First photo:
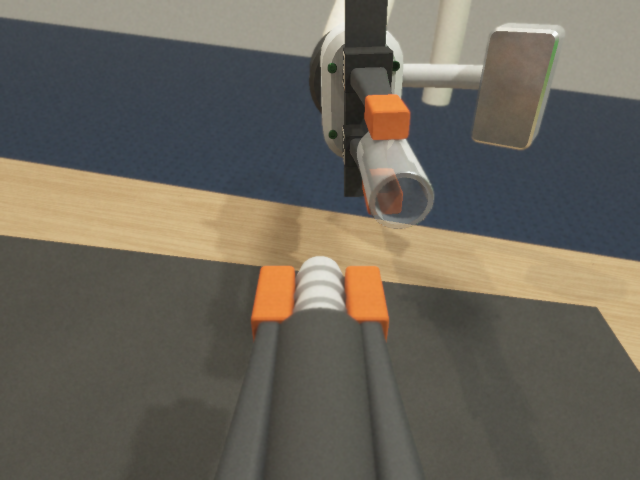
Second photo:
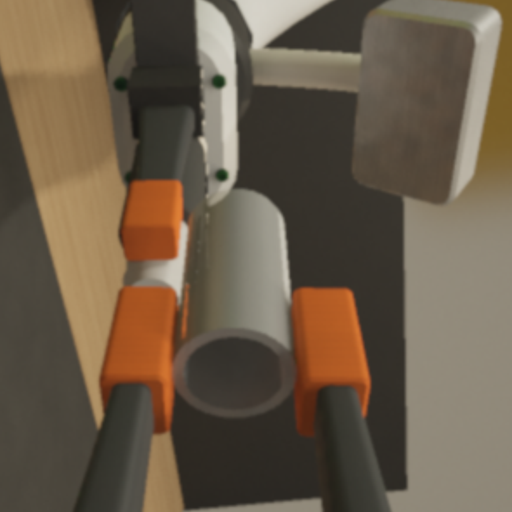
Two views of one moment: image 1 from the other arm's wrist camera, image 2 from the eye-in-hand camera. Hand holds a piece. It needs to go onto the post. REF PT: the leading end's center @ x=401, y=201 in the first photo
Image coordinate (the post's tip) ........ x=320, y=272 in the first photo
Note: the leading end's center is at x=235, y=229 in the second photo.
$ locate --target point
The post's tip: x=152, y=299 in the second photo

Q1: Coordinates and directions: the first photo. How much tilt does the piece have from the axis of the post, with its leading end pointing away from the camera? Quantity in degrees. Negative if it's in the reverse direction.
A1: -1
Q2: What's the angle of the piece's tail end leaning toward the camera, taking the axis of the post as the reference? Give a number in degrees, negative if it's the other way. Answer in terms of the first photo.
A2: -1
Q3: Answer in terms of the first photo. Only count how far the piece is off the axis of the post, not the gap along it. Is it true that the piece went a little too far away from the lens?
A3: No
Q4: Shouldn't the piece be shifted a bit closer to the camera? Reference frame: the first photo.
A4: No
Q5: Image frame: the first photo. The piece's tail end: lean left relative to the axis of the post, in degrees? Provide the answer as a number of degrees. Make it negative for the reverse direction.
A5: 1
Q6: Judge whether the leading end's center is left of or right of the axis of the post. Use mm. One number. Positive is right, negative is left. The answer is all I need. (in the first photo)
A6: 27.0
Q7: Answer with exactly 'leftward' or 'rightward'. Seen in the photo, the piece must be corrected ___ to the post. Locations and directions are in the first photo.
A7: leftward
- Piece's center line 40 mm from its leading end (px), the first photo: x=382, y=152
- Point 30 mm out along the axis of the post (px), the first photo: x=320, y=220
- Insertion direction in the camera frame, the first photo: [0.00, 0.57, -0.82]
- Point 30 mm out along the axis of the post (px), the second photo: x=140, y=395
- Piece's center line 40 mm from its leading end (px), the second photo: x=234, y=373
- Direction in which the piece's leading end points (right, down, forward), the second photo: [0.01, -0.57, 0.82]
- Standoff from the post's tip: 9.0 mm
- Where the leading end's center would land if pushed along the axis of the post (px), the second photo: x=234, y=206
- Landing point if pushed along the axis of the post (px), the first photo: x=406, y=217
